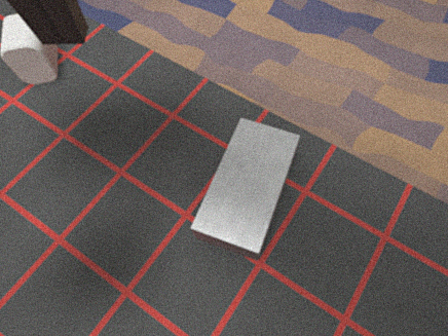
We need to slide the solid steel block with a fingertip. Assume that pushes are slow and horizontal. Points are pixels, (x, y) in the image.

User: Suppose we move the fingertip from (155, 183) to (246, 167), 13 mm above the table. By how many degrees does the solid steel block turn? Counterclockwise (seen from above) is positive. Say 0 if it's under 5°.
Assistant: -24
